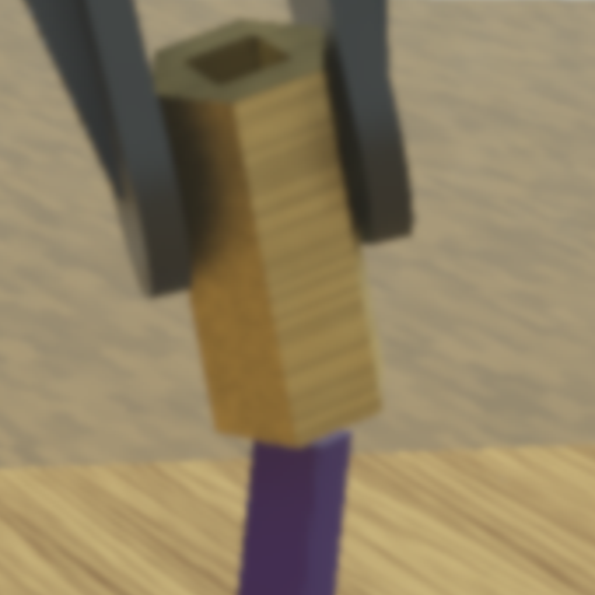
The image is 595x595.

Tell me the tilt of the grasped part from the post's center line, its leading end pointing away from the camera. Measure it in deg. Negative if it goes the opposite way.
15
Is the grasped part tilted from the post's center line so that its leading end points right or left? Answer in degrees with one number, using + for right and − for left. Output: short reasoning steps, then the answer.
Leading end at (300, 400)
30 mm back along its center line: (238, 67)
If it were straight, that would be at (337, 36)
The difference has a component of 94.1 px left
At about 12.64 px/mm, that's 94.1 / 12.64 = 7.4 mm
Its top leans asin(7.4 / 30) = 14° that way, so its leading end points right
=> 14
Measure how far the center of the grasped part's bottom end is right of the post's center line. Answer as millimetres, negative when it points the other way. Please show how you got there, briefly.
Leading end at (300, 400), post at (303, 431)
Gap along the axis ≈ 3.3 mm
Pushed straight on, it lands at (296, 440)
Its miss has a component of 5.9 px left
Scale that way ≈ 12.31 px/mm
Offset = 5.9 / 12.31 = 0.5 mm
=> -0.5
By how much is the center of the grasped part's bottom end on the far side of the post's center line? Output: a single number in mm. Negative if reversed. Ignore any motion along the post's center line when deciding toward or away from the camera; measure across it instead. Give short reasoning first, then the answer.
Leading end at (300, 400), post at (303, 431)
Gap along the axis ≈ 3.3 mm
Pushed straight on, it lands at (296, 440)
Its miss has a component of 9.7 px closer to the camera
Scale that way ≈ 3.25 px/mm
Offset = 9.7 / 3.25 = 3.0 mm
=> -3.0
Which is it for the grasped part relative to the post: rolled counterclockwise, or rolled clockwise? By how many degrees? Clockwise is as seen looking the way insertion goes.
Clockwise, 35°
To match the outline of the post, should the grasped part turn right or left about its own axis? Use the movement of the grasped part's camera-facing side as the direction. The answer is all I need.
Right
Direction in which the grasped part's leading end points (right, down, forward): [0.17, 0.92, 0.36]
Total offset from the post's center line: 3.0 mm
